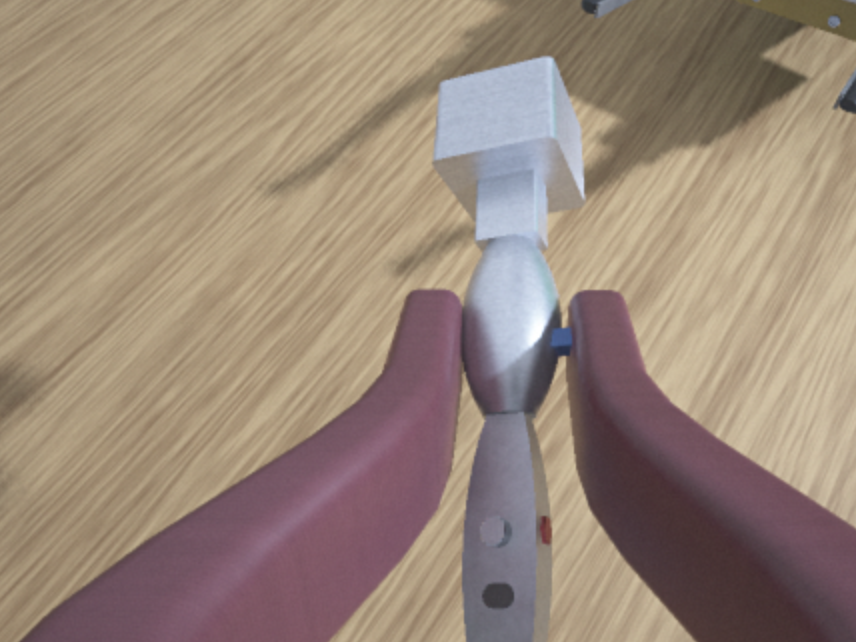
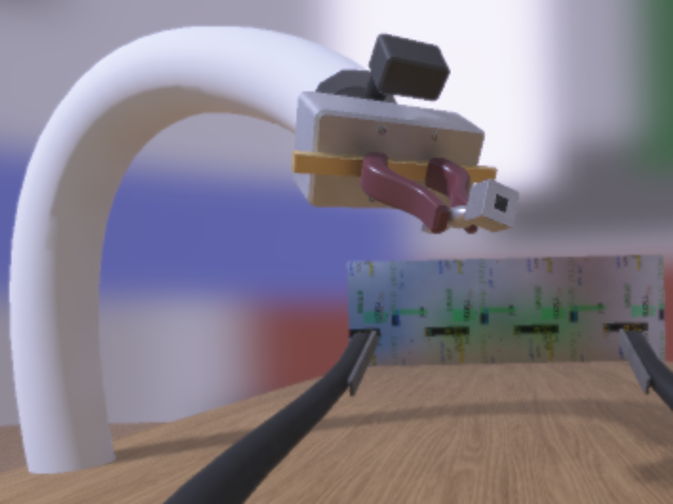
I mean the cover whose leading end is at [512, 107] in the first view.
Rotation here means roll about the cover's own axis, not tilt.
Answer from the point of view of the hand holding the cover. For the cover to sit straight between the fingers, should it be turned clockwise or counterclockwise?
Clockwise

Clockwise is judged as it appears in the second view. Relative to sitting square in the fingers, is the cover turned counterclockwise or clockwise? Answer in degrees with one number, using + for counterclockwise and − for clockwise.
-19

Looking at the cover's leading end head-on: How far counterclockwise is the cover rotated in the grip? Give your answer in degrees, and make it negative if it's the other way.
-19
